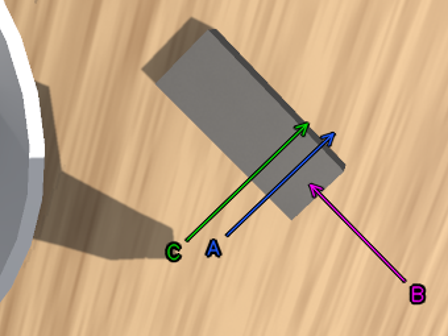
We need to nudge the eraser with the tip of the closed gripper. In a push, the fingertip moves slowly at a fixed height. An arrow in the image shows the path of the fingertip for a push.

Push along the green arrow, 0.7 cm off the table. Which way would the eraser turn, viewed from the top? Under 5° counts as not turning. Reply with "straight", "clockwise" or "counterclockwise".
counterclockwise
